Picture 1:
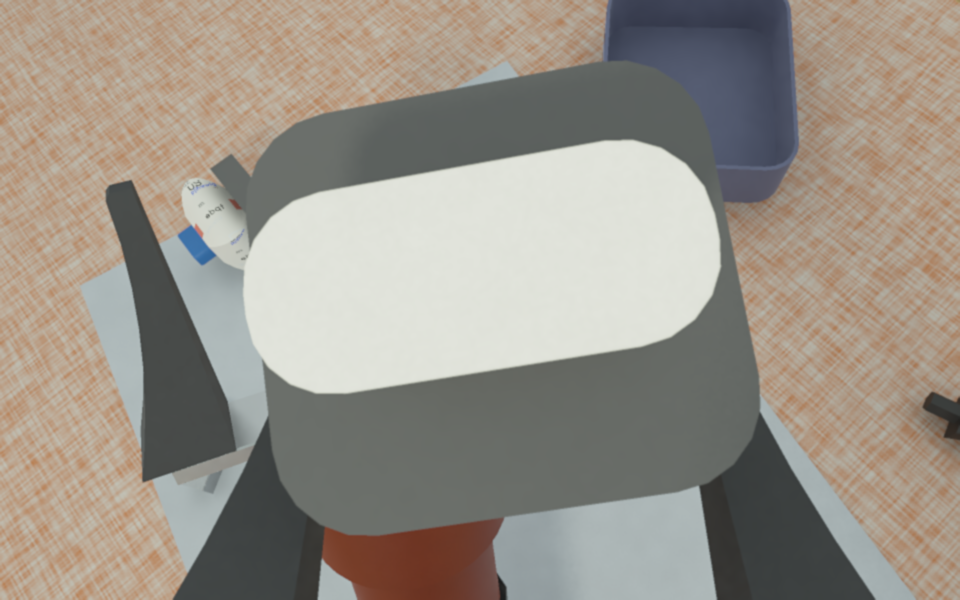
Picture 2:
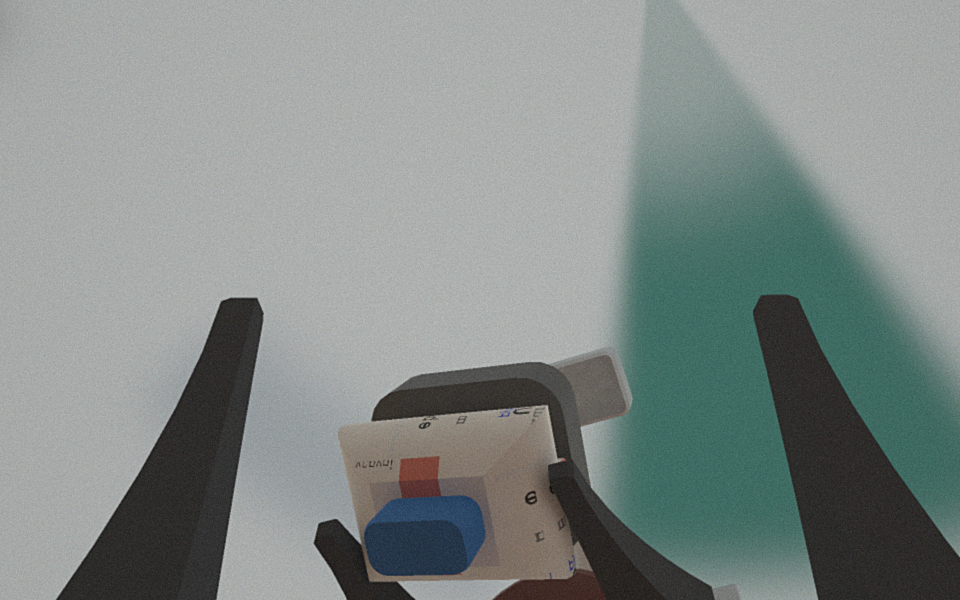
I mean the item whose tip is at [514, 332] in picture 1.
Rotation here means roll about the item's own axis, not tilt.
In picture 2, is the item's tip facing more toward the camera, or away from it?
toward
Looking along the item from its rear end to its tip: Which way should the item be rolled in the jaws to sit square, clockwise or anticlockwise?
clockwise
